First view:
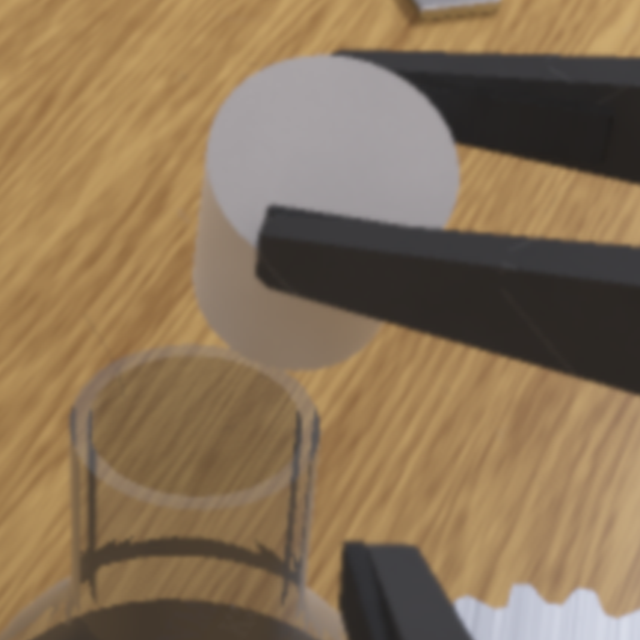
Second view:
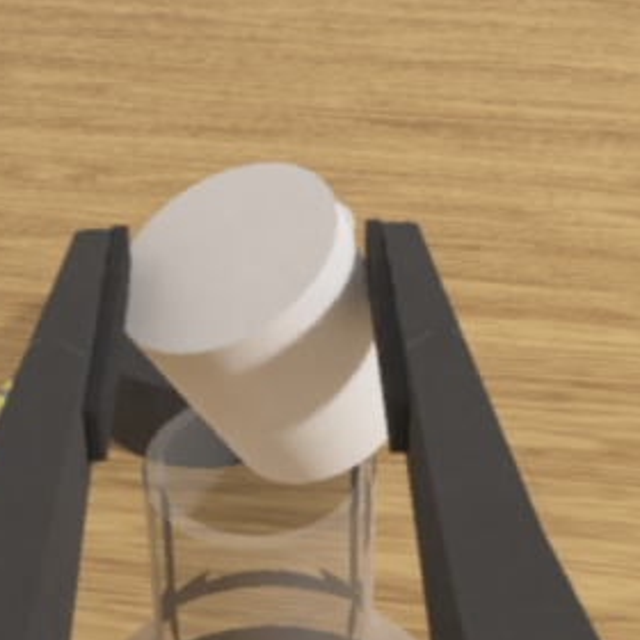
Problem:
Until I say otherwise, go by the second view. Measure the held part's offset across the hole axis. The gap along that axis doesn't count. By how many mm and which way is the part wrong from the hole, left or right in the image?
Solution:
7.7 mm right

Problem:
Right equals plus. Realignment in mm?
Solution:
-7.7 mm

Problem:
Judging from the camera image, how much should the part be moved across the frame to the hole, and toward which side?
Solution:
7.7 mm toward the left

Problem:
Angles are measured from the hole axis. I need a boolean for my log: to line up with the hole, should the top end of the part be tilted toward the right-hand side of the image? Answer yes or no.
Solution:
yes

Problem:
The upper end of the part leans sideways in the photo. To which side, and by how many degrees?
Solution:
Left, 23°

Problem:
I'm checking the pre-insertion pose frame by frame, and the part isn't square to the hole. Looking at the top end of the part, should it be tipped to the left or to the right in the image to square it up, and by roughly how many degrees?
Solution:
To the right, about 23°

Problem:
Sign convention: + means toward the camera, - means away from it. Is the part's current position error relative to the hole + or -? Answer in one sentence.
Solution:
The error is +.

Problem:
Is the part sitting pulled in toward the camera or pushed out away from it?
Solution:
Pulled in toward the camera, 9.1 mm.

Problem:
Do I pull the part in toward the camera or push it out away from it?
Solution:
Push it out away from the camera, 9.1 mm.

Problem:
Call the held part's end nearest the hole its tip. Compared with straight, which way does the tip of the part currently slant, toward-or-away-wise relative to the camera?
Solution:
Away from the camera

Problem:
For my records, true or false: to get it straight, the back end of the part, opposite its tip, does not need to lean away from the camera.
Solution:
False

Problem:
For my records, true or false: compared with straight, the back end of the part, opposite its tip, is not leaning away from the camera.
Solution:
True
